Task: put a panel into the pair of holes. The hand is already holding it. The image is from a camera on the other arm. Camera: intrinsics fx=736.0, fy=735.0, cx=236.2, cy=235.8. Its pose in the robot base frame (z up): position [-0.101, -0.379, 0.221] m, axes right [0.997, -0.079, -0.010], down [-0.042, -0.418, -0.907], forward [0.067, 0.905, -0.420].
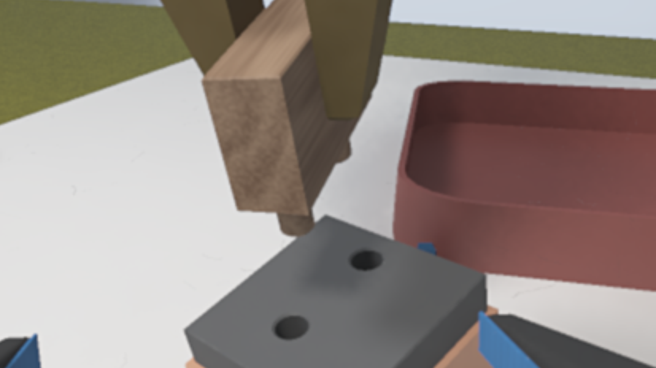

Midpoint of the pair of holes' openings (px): (330, 291)
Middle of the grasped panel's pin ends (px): (318, 190)
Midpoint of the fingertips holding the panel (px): (303, 106)
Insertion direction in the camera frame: [0.22, 0.78, 0.58]
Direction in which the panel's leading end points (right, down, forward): [0.22, 0.79, 0.58]
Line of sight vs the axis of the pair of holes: 49 deg
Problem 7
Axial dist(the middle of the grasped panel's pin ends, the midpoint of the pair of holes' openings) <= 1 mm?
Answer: No
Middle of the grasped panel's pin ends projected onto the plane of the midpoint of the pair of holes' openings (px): (335, 276)
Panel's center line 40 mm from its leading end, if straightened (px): (285, 21)
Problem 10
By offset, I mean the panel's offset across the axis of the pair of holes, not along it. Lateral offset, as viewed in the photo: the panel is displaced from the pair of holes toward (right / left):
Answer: Right
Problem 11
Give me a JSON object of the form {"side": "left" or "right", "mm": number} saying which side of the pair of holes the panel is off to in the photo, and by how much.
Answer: {"side": "right", "mm": 1.8}
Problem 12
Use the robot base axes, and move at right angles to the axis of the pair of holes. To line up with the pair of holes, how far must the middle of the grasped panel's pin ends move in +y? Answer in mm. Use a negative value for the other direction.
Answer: -4.8
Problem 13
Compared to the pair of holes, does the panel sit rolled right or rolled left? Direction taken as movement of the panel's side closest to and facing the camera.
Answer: Right
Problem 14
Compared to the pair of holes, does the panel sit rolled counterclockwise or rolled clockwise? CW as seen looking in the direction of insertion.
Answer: Counterclockwise
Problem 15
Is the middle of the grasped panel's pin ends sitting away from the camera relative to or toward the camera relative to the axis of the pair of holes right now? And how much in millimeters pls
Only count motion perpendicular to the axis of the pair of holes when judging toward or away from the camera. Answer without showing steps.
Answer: Away, 5.1 mm
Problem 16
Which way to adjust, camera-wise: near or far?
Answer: Near.
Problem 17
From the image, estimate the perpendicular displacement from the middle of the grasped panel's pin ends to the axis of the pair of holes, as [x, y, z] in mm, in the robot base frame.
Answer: [-2.1, -4.8, -1.4]
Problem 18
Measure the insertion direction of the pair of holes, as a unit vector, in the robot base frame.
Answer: [0.23, 0.18, -0.96]
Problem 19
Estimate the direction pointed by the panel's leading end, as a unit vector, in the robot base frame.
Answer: [0.23, 0.17, -0.96]
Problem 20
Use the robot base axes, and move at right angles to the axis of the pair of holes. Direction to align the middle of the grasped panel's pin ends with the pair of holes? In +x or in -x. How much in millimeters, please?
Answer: -x, 2.1 mm
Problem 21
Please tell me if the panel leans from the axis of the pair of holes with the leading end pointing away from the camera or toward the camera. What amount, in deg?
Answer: 0 deg
